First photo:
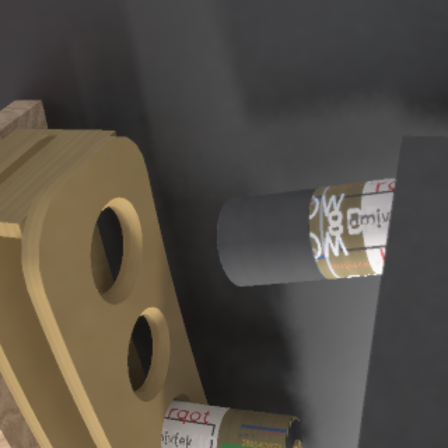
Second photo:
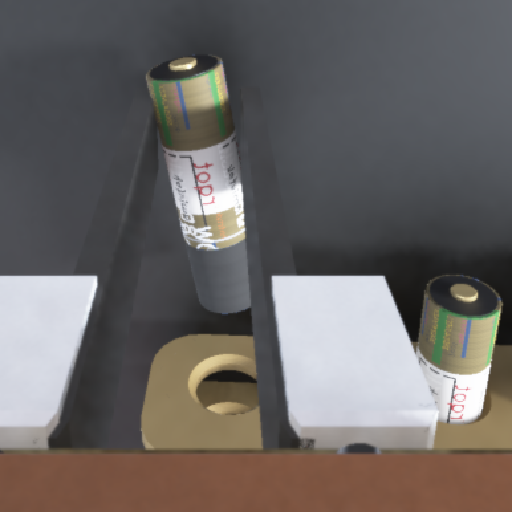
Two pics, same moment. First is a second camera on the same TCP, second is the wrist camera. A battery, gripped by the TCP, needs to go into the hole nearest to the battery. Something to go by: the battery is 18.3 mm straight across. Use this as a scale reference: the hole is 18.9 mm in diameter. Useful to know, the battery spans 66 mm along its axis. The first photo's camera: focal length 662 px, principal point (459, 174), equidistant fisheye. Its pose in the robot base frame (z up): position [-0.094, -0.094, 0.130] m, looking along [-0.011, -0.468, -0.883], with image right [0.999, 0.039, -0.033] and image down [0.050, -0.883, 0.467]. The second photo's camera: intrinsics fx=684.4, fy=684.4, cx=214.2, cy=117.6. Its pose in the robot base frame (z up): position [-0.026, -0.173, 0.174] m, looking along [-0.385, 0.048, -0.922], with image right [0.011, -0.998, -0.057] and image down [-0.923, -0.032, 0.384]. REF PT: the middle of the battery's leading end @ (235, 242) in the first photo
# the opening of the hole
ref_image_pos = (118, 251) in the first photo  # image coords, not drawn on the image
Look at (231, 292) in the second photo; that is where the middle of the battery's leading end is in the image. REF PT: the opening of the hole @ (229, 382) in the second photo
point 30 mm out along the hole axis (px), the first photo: (247, 262)
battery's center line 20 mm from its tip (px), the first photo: (325, 233)
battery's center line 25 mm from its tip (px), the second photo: (214, 212)
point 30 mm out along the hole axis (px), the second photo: (230, 293)
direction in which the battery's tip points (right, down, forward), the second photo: [0.18, 0.91, 0.37]
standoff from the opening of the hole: 25.1 mm
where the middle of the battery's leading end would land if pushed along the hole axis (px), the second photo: (231, 365)
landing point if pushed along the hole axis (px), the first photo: (131, 234)
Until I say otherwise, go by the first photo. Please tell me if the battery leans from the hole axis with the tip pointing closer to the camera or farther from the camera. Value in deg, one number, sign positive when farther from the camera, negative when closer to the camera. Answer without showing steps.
6
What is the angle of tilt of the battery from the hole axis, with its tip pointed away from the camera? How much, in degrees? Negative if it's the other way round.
6
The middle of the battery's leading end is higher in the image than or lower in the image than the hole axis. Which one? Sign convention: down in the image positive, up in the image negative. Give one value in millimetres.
-3.8
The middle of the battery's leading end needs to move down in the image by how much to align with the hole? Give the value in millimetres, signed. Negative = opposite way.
3.8
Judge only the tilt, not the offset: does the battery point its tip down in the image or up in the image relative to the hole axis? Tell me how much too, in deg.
8° down
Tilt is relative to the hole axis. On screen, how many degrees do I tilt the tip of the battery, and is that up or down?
8°, up
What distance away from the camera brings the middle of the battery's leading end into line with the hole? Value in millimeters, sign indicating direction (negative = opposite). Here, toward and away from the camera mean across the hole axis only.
-5.7
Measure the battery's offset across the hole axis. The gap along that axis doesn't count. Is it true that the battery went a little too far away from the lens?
Yes
